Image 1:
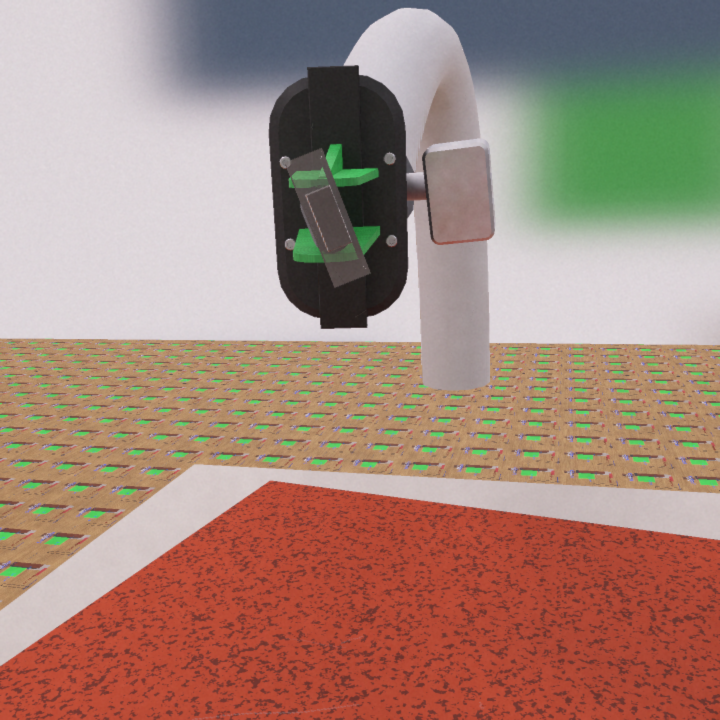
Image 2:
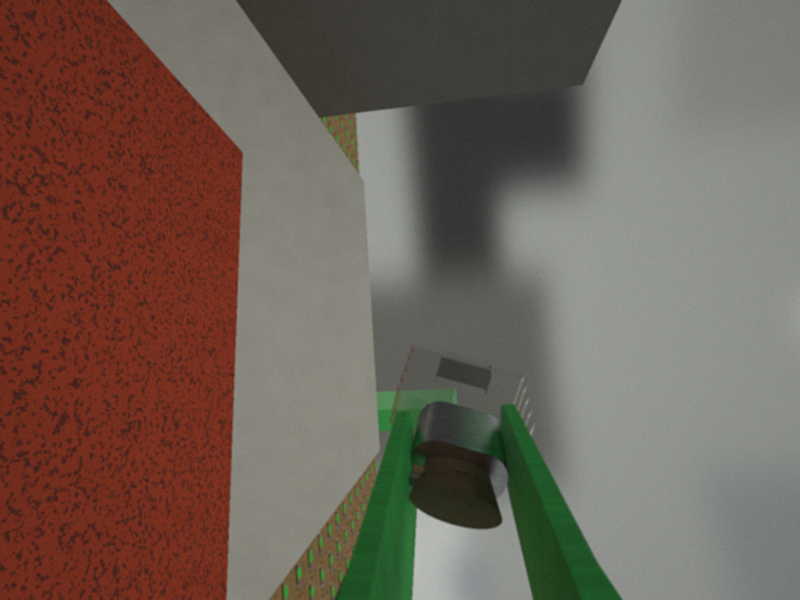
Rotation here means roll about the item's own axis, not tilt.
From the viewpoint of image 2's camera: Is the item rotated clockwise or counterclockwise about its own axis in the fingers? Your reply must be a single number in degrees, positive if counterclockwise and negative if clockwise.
-19
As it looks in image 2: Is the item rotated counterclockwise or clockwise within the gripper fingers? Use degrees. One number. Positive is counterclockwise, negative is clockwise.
-19
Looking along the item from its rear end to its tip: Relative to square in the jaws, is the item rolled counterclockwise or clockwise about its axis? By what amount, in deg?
19 degrees clockwise
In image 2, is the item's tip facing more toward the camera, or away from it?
Away
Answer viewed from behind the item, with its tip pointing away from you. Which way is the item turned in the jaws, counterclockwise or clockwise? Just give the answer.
Clockwise
